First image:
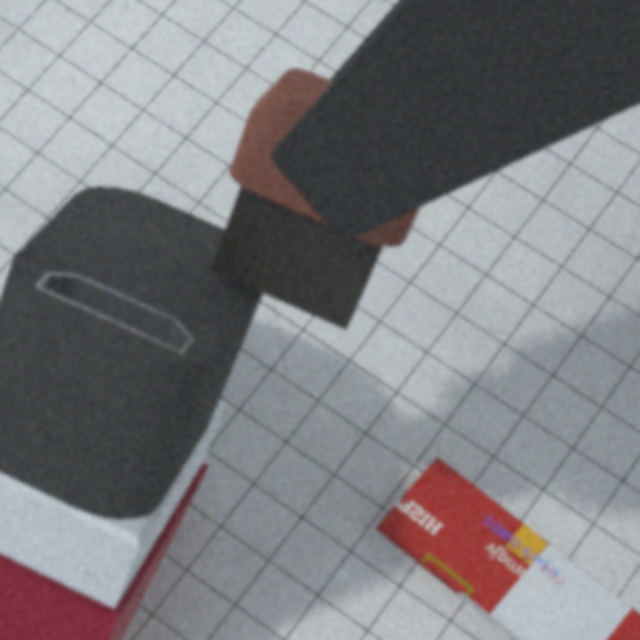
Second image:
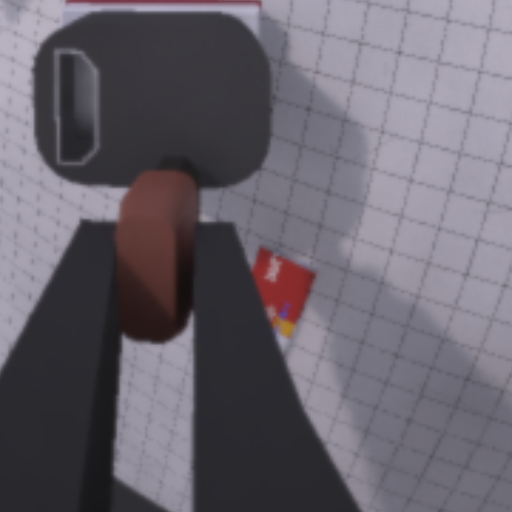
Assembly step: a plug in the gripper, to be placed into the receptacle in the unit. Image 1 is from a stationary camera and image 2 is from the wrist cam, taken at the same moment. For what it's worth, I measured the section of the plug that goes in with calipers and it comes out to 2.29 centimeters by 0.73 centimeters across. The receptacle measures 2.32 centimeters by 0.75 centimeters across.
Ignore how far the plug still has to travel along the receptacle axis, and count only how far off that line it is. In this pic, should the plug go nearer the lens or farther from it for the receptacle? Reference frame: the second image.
Nearer
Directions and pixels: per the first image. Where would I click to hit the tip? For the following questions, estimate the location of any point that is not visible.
(284, 289)
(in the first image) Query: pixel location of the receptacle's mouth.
(117, 308)
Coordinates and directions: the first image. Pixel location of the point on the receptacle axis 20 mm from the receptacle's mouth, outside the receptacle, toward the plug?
(159, 194)
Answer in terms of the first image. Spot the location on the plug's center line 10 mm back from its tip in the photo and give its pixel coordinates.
(303, 239)
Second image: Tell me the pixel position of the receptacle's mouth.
(76, 108)
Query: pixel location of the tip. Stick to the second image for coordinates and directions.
(183, 208)
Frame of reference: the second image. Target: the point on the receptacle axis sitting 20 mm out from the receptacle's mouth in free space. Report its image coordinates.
(57, 133)
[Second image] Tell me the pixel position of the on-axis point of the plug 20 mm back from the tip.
(163, 247)
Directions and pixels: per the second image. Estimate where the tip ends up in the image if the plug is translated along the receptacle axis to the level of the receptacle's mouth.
(183, 202)
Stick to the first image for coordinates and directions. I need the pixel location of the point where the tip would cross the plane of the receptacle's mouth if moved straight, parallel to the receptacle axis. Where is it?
(276, 306)
